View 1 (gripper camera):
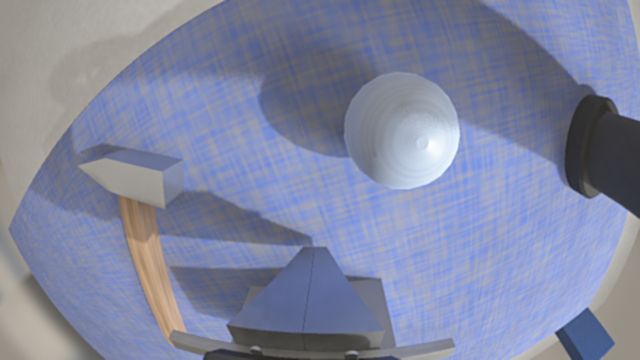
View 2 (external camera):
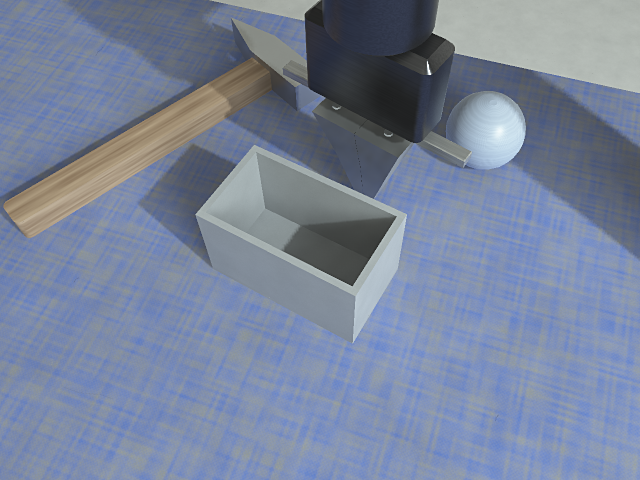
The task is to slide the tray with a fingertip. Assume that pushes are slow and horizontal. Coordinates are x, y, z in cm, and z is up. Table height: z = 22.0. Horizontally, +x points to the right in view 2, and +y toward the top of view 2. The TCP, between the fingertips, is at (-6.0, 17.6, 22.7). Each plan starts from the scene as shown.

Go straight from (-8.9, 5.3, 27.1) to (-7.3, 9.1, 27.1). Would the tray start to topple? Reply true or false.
false

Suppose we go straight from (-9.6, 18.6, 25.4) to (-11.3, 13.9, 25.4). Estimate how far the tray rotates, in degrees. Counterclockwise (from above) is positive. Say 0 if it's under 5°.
12

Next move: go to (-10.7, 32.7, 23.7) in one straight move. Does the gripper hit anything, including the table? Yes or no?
Yes

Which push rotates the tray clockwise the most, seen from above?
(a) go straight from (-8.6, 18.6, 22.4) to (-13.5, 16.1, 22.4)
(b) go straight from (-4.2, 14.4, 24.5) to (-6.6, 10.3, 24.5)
(b)

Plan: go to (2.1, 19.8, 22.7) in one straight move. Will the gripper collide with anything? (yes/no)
yes
